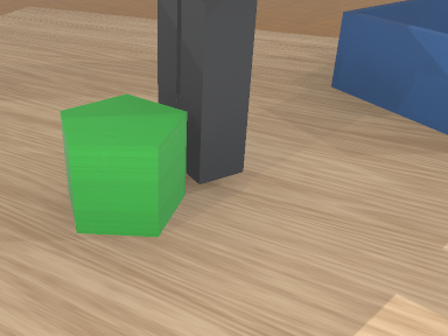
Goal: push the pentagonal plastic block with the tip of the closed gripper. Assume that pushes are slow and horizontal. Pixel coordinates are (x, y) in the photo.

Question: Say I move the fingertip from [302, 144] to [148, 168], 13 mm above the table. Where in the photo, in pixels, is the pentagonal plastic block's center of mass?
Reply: [121, 163]

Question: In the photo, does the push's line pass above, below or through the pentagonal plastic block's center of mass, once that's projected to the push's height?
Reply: Through it

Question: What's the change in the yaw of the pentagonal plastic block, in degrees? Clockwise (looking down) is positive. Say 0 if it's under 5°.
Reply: 0
